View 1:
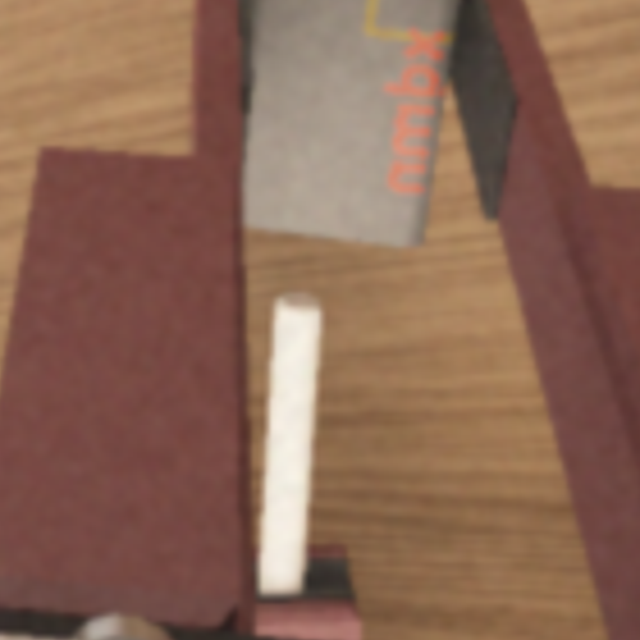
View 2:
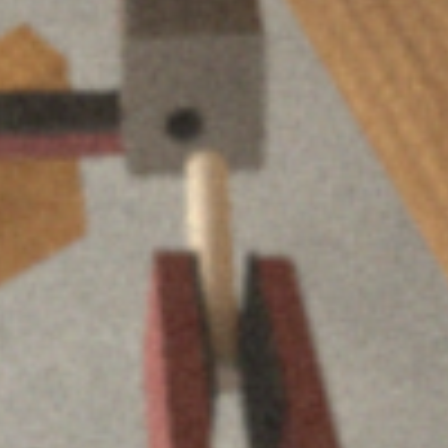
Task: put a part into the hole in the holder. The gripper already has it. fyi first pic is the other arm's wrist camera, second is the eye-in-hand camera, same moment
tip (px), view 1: [298, 300]
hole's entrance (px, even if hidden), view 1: [303, 202]
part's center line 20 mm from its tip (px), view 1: [287, 476]
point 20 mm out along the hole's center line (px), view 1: [282, 384]
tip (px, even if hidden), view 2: [207, 167]
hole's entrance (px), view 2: [184, 124]
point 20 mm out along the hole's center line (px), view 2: [190, 212]
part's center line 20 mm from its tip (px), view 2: [211, 256]
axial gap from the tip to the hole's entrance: 12 mm
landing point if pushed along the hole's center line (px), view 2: [203, 118]
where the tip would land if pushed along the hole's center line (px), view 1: [311, 193]
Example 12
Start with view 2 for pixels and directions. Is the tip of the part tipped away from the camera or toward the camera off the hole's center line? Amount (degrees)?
3 degrees away
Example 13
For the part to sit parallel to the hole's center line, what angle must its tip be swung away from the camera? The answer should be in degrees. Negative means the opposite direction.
-3
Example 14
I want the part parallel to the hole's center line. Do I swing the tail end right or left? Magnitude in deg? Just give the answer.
1 degree right
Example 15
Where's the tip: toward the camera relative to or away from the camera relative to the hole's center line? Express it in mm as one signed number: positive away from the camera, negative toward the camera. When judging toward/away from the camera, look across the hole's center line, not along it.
-1
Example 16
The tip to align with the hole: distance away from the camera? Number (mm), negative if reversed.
1
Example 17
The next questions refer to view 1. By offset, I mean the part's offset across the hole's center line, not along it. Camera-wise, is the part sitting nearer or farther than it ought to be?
farther
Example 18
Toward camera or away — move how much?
2 mm toward the camera.
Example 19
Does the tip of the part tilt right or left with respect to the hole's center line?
left
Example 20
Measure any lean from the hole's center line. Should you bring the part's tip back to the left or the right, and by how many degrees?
The right, 3°
